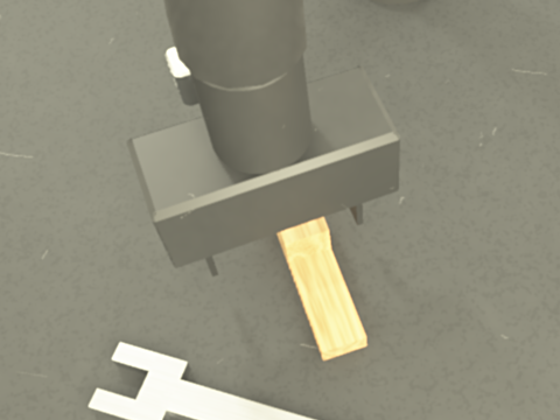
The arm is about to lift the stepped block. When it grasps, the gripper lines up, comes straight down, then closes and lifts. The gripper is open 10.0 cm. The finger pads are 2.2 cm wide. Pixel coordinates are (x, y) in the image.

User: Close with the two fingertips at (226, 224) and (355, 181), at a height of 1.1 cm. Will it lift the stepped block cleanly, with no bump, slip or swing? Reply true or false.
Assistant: true
